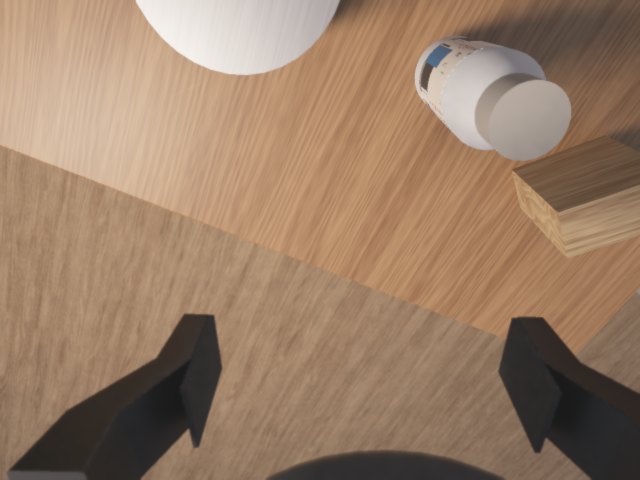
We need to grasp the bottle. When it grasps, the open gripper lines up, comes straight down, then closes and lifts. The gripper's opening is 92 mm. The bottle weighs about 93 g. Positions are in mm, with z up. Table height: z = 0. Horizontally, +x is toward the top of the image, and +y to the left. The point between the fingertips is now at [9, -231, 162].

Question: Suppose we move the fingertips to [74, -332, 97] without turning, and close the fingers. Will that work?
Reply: No.
